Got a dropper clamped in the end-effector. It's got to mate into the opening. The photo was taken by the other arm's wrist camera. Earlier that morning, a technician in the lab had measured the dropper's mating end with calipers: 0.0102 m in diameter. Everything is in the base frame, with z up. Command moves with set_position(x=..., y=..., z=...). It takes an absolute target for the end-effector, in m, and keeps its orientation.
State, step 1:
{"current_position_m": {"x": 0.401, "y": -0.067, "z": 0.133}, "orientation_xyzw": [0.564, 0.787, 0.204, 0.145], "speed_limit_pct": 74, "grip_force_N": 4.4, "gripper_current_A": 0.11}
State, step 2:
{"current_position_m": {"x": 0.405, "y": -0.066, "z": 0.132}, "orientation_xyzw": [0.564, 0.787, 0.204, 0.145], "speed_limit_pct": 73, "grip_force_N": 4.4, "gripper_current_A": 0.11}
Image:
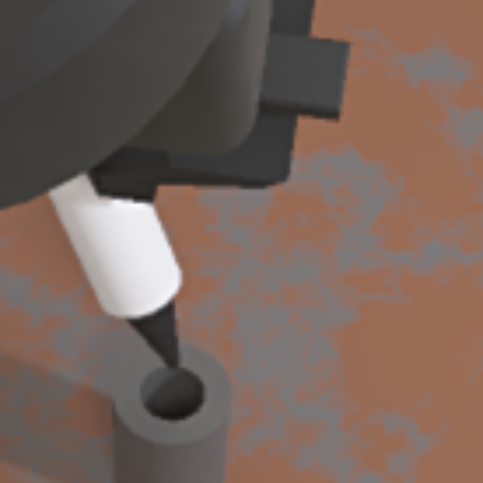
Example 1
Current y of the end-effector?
-0.066 m
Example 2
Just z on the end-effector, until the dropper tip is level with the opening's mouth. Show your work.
Now at {"x": 0.405, "y": -0.066, "z": 0.132}
Move by {"x": 0.000, "y": 0.000, "z": -0.009}
x: 0.405 + 0.000 = 0.405
y: -0.066 + 0.000 = -0.066
z: 0.132 - 0.009 = 0.123
Final answer: set_position(x=0.405, y=-0.066, z=0.123)
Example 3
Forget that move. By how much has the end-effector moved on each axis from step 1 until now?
{"x": 0.004, "y": 0.001, "z": -0.001}
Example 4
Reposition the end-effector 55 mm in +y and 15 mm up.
set_position(x=0.405, y=-0.011, z=0.147)
